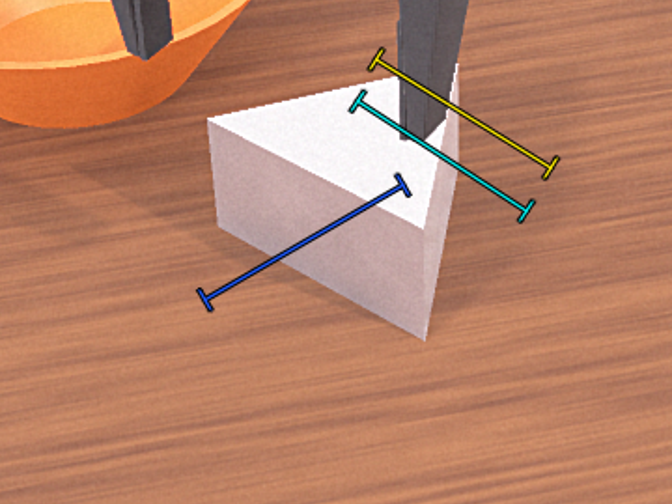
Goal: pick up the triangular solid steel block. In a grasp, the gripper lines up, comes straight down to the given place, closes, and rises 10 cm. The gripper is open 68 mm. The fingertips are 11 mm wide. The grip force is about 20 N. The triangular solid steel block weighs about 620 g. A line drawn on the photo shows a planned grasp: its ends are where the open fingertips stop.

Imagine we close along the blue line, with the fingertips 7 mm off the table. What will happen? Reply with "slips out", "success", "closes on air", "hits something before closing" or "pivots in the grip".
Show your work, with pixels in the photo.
Open fingertips: (205, 299) and (403, 185)
Way in: a finger hits the triangular solid steel block at (391, 90).
Answer: hits something before closing
